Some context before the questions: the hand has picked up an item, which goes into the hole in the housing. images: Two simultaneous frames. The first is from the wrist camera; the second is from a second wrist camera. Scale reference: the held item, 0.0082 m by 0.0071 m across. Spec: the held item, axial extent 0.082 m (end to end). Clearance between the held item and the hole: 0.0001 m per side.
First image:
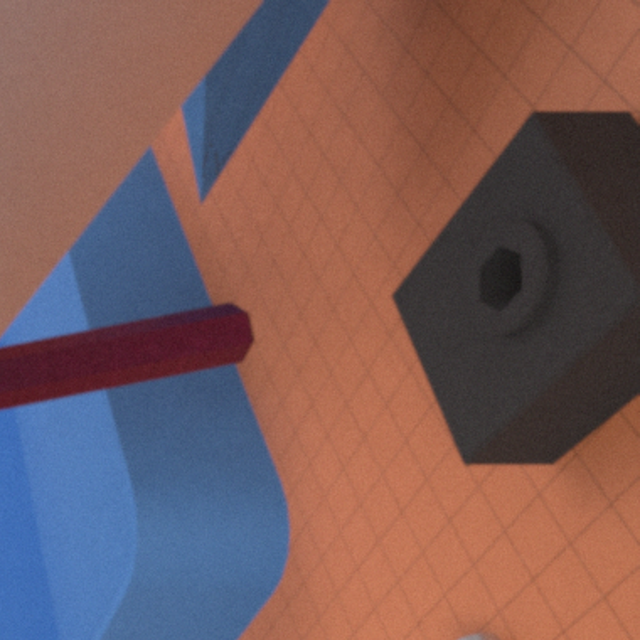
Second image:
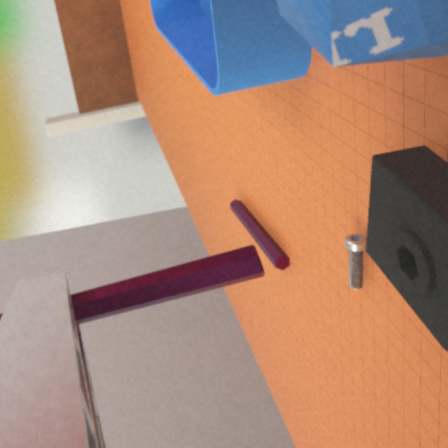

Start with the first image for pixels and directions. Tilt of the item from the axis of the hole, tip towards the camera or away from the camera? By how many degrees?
Away, 4°
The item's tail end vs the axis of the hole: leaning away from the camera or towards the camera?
Towards
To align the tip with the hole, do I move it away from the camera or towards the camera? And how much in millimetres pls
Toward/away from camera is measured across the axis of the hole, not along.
Towards, 6 mm
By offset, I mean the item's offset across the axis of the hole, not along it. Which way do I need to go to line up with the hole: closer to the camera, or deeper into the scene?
Closer to the camera.
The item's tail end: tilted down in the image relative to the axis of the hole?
Yes
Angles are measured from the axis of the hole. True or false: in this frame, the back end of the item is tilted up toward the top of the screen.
False
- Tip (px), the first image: [240, 331]
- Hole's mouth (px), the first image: [499, 278]
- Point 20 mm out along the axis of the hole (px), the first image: [340, 278]
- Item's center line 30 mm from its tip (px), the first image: [21, 374]
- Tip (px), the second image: [260, 259]
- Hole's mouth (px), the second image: [407, 262]
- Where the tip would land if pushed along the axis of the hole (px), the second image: [384, 238]
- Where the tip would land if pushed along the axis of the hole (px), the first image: [458, 331]
